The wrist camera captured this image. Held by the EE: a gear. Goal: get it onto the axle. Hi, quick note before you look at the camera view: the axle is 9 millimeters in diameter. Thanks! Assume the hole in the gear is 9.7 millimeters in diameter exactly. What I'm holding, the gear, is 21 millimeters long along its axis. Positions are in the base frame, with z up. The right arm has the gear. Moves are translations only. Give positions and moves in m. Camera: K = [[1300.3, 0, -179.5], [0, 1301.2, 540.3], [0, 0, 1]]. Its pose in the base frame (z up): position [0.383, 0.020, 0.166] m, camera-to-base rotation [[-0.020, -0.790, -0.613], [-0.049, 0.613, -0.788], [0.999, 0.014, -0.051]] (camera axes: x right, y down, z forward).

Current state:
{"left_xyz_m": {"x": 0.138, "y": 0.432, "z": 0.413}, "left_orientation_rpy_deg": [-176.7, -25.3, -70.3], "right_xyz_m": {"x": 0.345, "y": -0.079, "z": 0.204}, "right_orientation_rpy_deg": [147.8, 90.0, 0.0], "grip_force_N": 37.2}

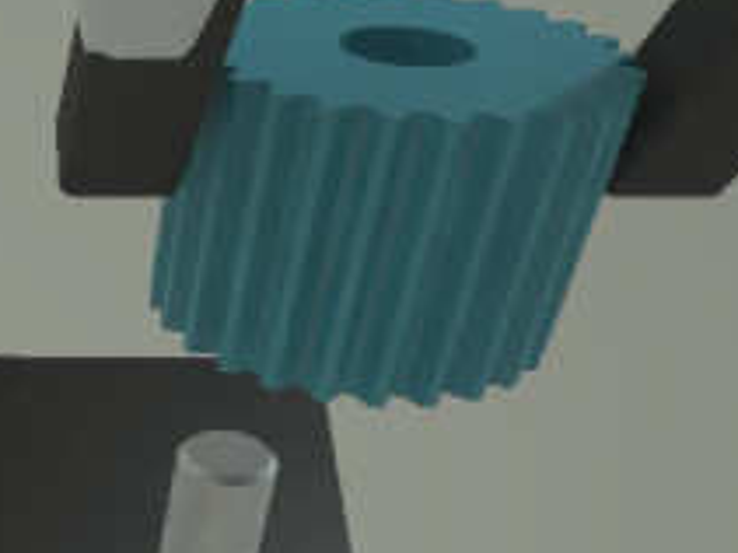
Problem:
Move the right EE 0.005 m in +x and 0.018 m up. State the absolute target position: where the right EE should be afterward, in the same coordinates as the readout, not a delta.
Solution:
{"x": 0.350, "y": -0.079, "z": 0.222}
